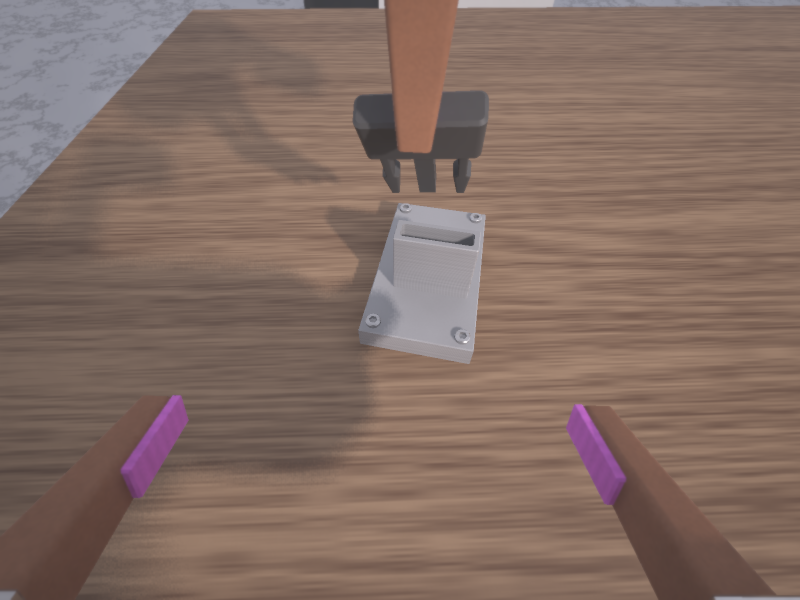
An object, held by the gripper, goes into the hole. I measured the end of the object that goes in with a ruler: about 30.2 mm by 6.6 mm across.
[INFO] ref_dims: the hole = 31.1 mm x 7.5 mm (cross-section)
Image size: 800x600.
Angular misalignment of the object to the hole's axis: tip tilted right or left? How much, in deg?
Right, 4°
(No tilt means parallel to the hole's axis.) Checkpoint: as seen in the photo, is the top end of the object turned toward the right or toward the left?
left
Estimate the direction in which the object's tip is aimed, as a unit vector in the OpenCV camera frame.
[0.13, 0.14, 0.98]
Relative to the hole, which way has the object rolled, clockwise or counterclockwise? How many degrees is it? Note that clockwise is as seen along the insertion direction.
Counterclockwise, 7°
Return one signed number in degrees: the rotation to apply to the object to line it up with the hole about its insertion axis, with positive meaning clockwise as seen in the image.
7
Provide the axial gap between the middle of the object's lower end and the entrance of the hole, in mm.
22.9 mm
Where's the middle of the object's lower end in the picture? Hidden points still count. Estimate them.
(428, 184)
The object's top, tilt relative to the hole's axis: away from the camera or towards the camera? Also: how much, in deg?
Towards, 31°
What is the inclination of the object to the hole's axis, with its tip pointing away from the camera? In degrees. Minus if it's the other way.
31
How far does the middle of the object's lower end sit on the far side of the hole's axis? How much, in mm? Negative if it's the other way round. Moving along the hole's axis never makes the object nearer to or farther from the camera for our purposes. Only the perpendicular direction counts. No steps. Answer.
2.5
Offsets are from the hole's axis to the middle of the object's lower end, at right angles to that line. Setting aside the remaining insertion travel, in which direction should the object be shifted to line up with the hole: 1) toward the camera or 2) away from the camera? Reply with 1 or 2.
1
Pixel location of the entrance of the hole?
(437, 234)
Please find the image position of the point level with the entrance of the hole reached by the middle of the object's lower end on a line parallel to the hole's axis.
(424, 229)
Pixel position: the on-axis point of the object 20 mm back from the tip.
(425, 160)
